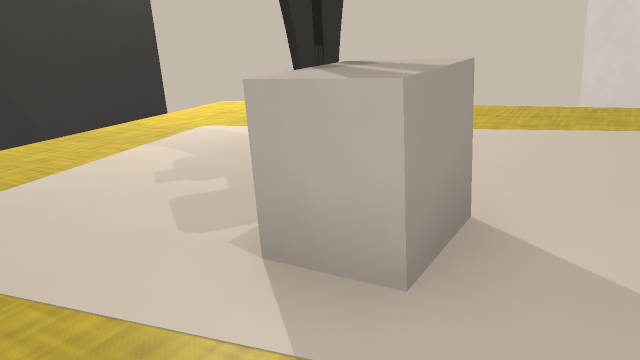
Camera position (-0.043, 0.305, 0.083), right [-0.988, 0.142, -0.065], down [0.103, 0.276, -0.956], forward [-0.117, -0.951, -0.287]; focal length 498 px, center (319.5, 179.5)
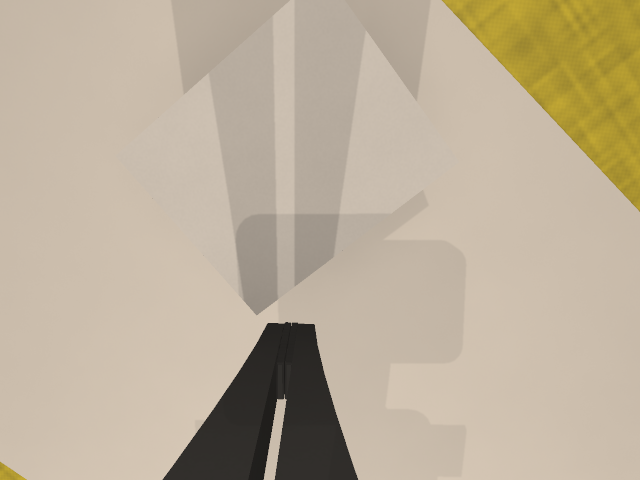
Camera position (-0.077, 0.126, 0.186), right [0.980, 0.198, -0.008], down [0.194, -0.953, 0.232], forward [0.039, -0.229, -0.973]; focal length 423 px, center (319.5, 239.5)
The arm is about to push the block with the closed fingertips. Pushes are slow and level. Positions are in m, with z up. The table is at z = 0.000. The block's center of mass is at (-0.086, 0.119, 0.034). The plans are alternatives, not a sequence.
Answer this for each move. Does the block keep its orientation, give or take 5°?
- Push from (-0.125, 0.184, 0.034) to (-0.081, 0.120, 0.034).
No
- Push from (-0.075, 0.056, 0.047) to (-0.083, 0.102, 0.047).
No
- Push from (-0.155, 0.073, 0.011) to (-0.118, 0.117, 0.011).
No
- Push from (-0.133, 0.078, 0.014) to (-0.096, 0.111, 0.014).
Yes
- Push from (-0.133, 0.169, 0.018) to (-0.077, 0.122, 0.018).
No
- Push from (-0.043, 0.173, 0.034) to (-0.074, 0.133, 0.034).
Yes
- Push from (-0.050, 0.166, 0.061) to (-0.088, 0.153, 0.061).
No
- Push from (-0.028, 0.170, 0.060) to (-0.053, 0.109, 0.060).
No
